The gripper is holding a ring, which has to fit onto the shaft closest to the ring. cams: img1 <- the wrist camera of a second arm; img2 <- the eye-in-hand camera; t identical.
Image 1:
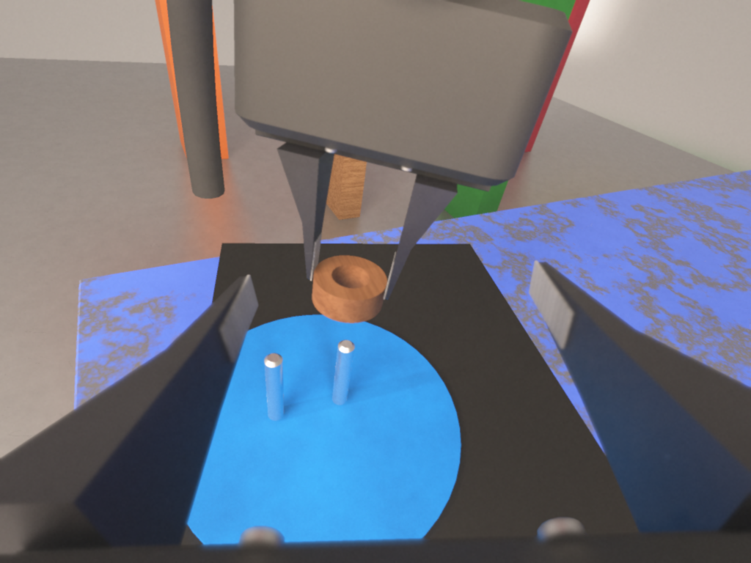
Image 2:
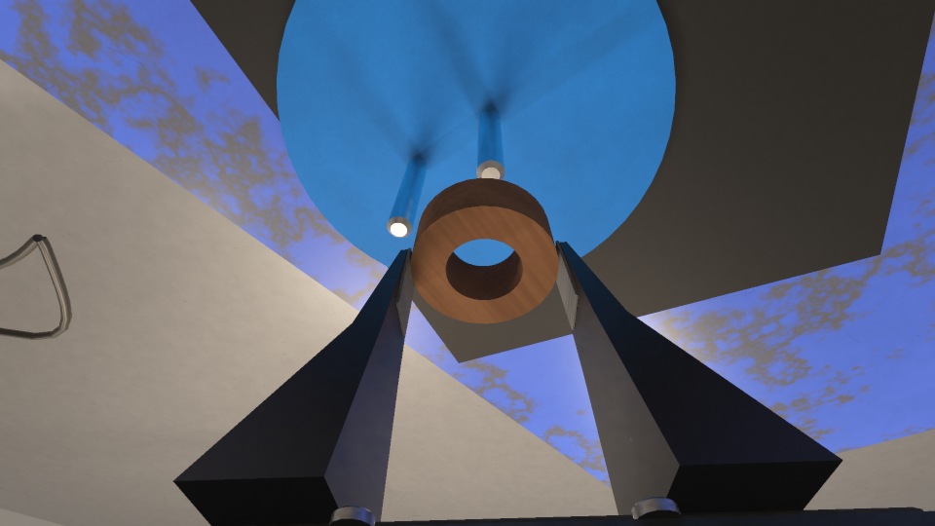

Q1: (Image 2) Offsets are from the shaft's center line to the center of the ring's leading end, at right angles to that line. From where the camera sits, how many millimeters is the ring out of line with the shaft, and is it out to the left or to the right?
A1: 2.8 mm, to the left
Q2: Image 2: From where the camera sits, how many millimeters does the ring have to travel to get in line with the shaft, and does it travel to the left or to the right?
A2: 2.8 mm, to the right
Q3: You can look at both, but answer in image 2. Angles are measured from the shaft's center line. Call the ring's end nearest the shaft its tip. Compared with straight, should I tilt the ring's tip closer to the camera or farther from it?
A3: Closer to the camera.
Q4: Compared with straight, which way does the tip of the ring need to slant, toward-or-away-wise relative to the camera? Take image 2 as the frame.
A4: Toward the camera
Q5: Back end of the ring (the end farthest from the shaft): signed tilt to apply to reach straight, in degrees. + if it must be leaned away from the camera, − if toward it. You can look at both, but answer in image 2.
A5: 2°
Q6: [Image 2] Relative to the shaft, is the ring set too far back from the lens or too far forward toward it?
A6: Too far back from the lens, 1.4 mm.
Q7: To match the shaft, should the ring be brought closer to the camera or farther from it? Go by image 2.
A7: Closer
